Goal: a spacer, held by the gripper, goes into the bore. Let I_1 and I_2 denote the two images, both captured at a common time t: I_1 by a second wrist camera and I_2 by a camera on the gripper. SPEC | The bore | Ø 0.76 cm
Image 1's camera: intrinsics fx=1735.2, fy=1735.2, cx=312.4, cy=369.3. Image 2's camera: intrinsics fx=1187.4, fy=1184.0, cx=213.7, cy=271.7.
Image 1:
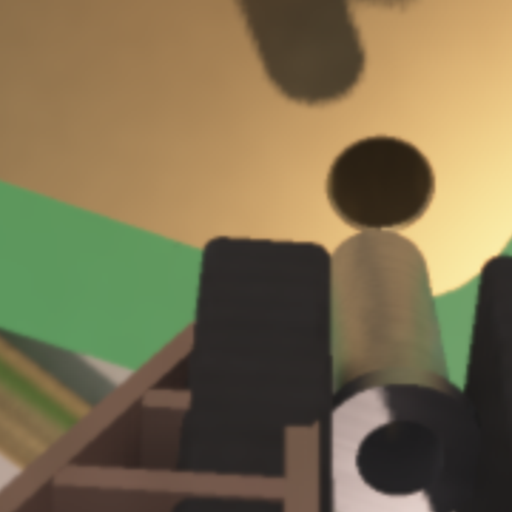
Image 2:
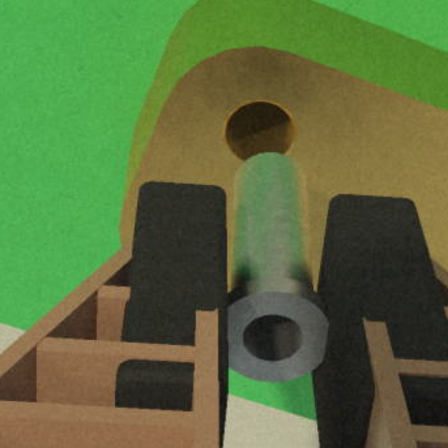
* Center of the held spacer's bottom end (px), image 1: (376, 277)
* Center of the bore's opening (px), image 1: (380, 185)
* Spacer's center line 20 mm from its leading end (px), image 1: (395, 420)
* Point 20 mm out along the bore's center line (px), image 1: (389, 320)
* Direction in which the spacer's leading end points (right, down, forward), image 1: [-0.02, -0.47, 0.88]
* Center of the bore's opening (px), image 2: (259, 134)
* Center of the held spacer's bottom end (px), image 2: (270, 183)
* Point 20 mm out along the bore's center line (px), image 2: (265, 225)
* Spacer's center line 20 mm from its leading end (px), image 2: (272, 305)
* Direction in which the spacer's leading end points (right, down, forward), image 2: [0.03, -0.59, 0.81]
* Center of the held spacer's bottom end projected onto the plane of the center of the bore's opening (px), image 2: (265, 128)
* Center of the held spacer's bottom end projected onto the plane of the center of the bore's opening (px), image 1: (371, 194)
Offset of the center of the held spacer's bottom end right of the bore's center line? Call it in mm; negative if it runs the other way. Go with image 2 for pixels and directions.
0.7
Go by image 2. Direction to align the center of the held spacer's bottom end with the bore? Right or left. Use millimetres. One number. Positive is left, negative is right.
0.7
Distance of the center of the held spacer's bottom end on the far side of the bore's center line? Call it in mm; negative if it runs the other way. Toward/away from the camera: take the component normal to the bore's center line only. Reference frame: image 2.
-0.7
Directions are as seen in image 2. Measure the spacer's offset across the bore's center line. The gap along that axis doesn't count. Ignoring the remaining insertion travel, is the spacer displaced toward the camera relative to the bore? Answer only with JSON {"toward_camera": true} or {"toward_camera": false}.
{"toward_camera": true}
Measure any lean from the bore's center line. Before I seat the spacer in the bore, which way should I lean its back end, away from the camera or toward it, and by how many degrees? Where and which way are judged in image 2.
Toward the camera, by 4 degrees.
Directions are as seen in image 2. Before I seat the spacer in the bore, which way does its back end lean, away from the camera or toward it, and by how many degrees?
Away from the camera, by 4 degrees.
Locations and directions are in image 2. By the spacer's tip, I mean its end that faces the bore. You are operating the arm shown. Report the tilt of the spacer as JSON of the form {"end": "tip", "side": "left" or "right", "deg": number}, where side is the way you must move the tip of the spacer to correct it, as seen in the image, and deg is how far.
{"end": "tip", "side": "left", "deg": 2}
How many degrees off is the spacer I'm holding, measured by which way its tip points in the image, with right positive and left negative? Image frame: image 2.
2°
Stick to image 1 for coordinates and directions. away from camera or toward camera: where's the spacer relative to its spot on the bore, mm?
away from camera, 0.7 mm
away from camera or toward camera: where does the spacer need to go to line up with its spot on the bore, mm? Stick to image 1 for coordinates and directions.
toward camera, 0.7 mm
